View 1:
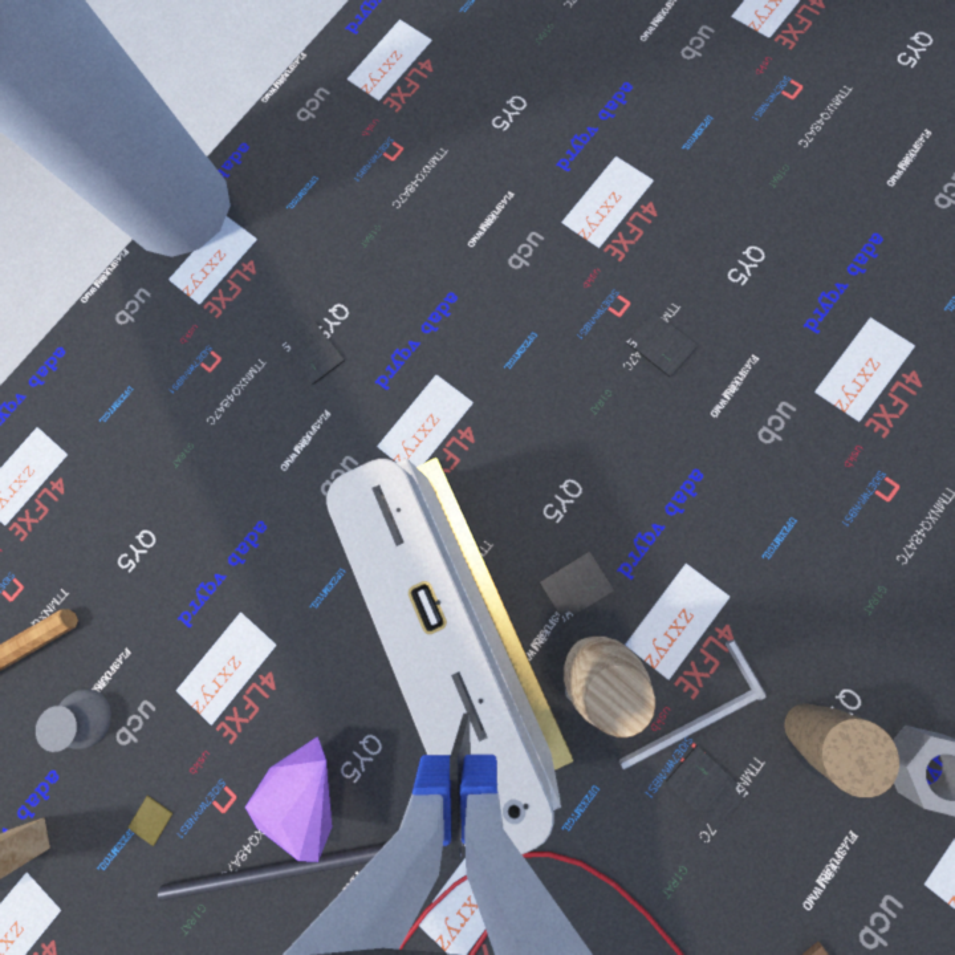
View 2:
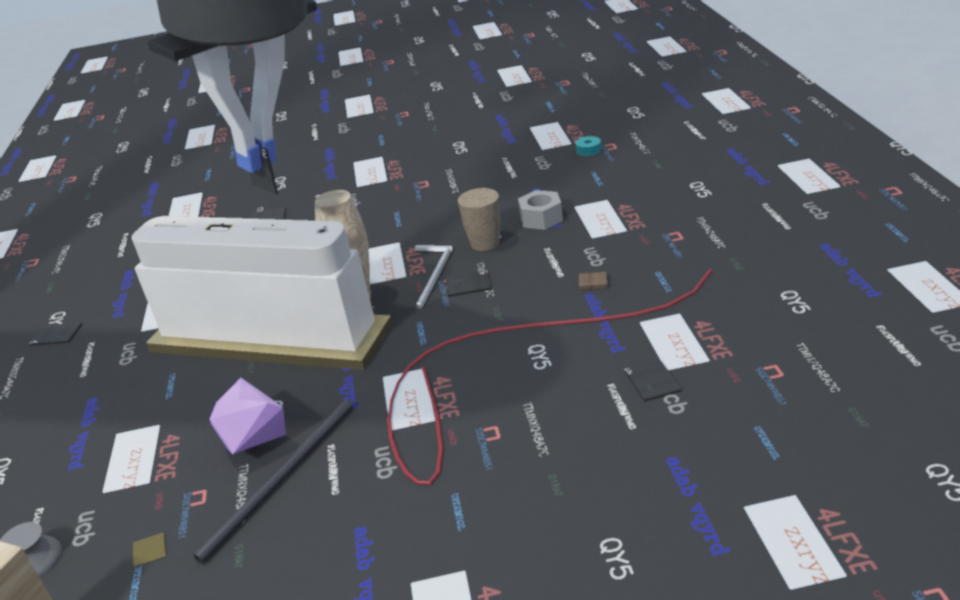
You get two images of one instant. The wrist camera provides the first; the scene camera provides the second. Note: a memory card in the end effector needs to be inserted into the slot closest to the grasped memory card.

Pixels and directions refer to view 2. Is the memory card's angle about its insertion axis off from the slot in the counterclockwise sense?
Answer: No.

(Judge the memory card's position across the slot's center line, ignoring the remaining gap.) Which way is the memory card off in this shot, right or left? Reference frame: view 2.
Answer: It's off to the right.

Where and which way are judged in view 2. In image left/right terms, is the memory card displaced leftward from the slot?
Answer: No

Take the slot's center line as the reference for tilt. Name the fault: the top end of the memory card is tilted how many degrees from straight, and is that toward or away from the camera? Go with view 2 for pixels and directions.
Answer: 3 degrees toward the camera

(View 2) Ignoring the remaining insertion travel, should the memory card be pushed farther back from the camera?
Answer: Yes.

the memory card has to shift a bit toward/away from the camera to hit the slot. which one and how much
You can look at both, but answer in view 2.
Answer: away, 3.8 mm

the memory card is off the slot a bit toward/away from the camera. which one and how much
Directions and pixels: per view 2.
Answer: toward, 3.8 mm
